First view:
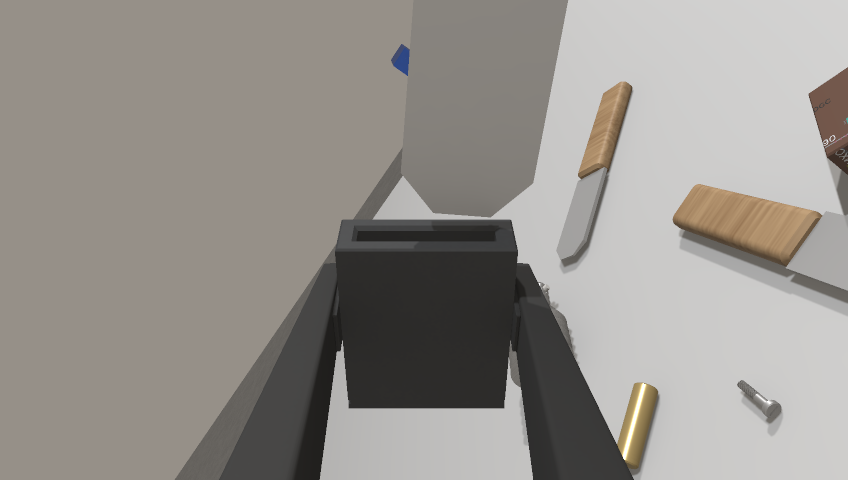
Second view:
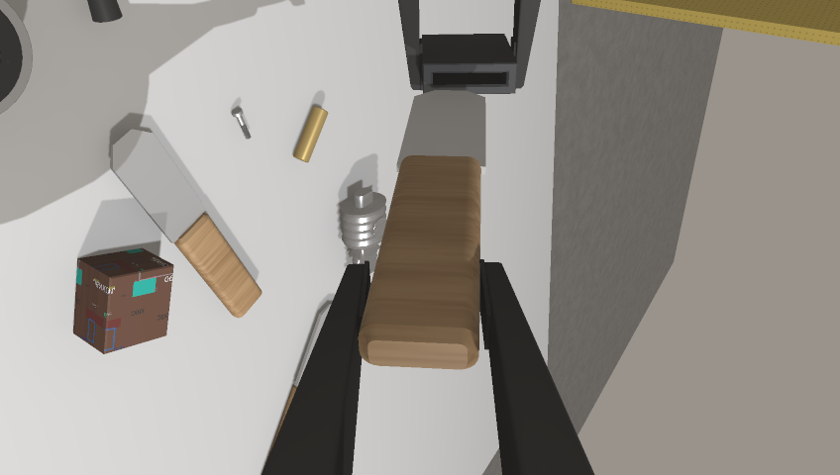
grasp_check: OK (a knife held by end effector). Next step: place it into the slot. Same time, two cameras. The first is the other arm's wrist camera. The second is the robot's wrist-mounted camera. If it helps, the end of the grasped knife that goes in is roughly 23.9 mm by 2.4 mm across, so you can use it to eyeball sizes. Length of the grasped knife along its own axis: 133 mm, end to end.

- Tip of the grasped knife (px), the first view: [461, 213]
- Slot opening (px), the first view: [426, 233]
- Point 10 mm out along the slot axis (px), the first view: [426, 185]
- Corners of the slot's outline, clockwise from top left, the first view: [357, 227], [495, 227], [497, 239], [355, 239]
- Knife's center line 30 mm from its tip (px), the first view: [482, 54]
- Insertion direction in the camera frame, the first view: [0.00, 0.85, 0.53]
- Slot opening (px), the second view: [469, 79]
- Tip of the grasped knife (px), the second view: [450, 91]
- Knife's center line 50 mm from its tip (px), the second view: [443, 152]
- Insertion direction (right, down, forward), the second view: [-0.01, -0.52, 0.85]
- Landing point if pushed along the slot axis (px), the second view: [450, 89]
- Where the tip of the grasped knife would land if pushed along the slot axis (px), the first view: [461, 223]
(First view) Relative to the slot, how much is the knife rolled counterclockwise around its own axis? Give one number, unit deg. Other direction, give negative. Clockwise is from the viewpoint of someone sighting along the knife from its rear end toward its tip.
0
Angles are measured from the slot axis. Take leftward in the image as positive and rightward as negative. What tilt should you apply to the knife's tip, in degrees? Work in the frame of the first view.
-5°
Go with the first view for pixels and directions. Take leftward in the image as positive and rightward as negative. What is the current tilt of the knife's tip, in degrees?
5°
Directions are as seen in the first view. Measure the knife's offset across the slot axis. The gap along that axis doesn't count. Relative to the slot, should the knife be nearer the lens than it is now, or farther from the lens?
Nearer
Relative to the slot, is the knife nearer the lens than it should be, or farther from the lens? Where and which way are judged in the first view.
Farther
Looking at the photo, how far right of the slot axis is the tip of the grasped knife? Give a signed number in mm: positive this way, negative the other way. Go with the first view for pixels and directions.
+7
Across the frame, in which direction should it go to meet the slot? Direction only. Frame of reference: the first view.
left
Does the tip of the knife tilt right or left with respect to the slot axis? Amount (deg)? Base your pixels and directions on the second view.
Right, 5°
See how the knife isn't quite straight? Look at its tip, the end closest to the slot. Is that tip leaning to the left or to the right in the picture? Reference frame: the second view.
Right
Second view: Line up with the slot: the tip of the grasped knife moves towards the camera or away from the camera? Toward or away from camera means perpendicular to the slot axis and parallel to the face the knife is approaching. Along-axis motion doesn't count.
Towards
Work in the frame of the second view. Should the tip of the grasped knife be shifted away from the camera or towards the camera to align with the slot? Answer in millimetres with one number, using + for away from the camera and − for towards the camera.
-2
